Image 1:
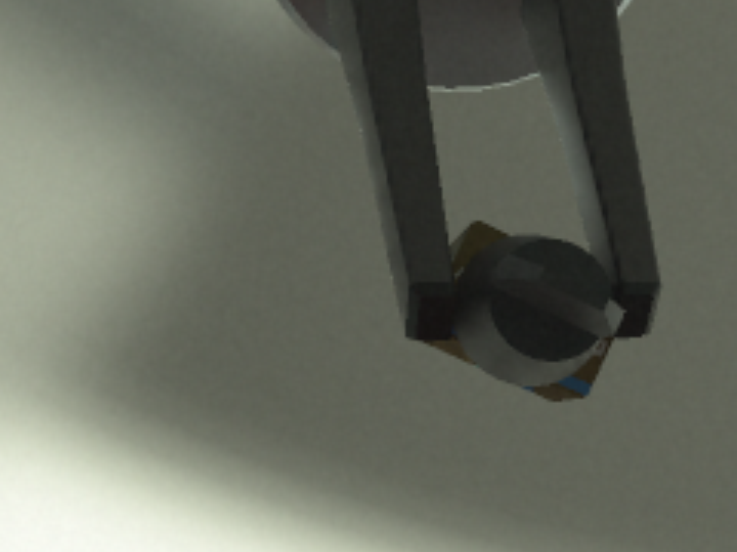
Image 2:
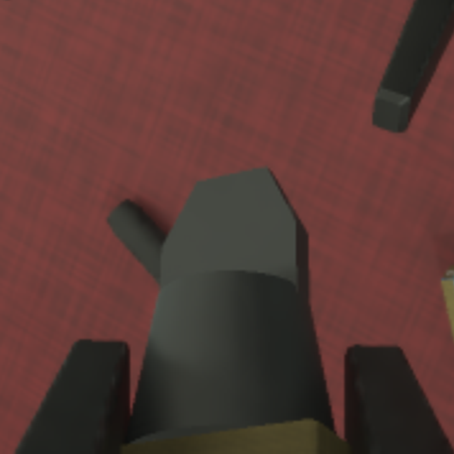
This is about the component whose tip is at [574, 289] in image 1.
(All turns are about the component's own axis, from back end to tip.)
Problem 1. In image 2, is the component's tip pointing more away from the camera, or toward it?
away

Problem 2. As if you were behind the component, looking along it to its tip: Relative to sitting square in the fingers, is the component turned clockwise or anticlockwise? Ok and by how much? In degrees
anticlockwise, 26°
